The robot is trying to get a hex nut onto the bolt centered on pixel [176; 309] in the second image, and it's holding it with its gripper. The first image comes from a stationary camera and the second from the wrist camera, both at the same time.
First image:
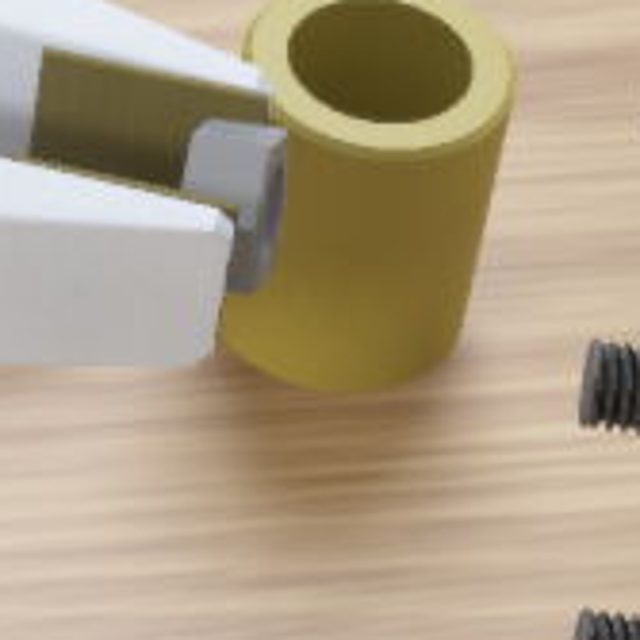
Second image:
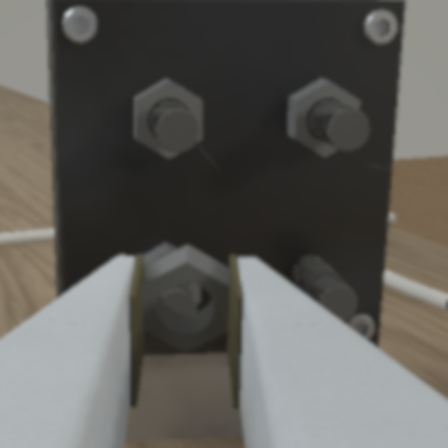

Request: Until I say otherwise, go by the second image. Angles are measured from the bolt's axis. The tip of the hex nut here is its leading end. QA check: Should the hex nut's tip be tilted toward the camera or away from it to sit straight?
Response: The tip should be tilted 4° away from the camera.
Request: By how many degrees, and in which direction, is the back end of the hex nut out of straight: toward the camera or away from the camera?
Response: 4°, away from the camera
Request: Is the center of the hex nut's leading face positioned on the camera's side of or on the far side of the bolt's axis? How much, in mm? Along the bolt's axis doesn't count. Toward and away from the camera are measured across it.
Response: 12.9 mm to the camera's side
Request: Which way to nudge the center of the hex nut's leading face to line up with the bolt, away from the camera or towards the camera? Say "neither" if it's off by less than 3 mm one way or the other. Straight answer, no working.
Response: Away
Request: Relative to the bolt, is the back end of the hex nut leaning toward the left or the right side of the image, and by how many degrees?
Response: Toward the left side, 11 degrees
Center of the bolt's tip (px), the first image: (586, 382)
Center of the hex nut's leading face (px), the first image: (272, 212)
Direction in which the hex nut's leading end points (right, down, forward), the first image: [0.95, 0.16, -0.27]
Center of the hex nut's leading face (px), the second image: (187, 288)
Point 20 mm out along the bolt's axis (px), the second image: (189, 348)
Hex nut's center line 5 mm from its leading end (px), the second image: (186, 302)
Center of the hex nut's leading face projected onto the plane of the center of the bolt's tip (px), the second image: (168, 242)
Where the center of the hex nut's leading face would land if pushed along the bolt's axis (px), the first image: (614, 259)
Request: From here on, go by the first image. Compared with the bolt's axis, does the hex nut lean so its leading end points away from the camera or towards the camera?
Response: Towards
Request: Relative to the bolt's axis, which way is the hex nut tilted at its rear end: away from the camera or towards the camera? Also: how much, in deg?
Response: 12° away
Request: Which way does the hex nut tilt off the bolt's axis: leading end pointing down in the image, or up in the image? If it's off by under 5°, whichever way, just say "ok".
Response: ok
